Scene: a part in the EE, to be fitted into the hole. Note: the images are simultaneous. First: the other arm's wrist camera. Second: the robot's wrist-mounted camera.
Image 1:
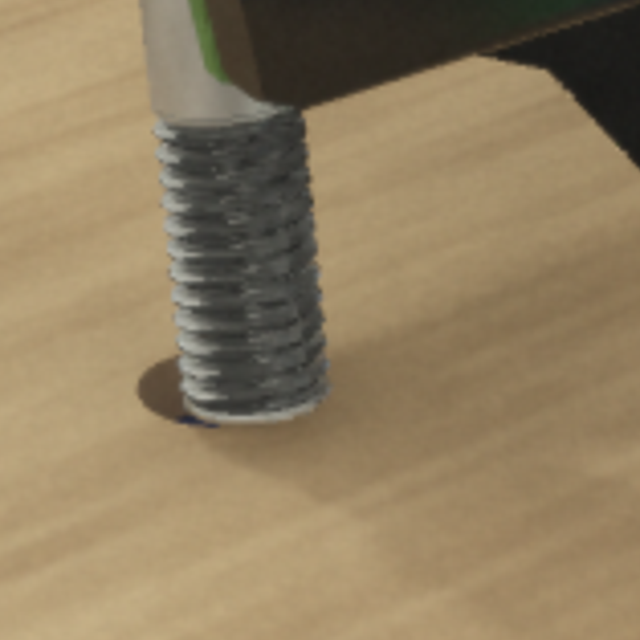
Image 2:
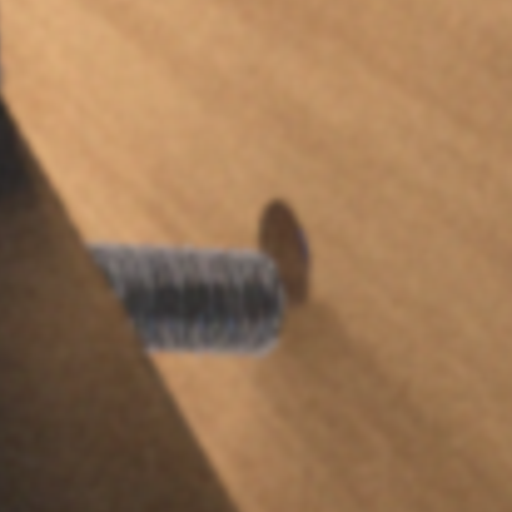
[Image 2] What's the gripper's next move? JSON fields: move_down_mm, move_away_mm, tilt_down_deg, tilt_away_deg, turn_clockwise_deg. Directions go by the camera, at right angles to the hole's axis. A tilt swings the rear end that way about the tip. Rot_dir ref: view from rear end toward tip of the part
{"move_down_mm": -3.4, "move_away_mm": -2.5, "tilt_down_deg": 8, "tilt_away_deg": 6, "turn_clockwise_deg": 0}
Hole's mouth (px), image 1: (213, 388)
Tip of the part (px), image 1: (257, 399)
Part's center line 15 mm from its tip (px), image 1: (229, 126)
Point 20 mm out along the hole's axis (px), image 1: (211, 44)
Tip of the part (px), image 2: (259, 303)
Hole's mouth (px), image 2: (283, 254)
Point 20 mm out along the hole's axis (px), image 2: (39, 281)
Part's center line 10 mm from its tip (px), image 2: (145, 297)
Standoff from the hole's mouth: 1 mm
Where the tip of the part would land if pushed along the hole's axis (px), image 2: (275, 301)
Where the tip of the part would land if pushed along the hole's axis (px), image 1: (257, 421)
